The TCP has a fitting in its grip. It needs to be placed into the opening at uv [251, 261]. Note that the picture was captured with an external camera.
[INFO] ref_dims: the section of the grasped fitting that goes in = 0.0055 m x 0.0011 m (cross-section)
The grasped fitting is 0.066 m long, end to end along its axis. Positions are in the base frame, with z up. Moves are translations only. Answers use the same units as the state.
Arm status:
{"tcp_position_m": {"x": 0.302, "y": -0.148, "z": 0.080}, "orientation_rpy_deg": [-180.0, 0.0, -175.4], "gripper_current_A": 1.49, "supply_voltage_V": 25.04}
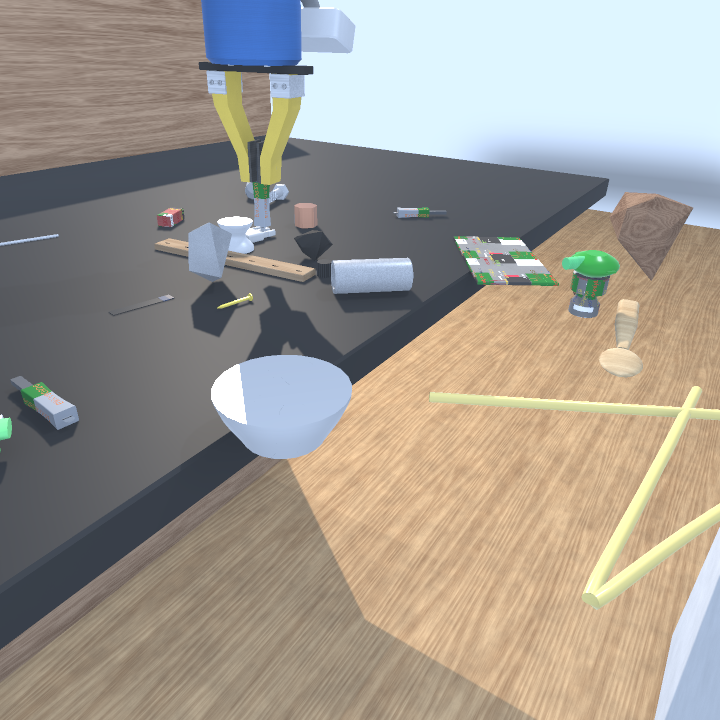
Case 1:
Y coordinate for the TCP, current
-0.148 m
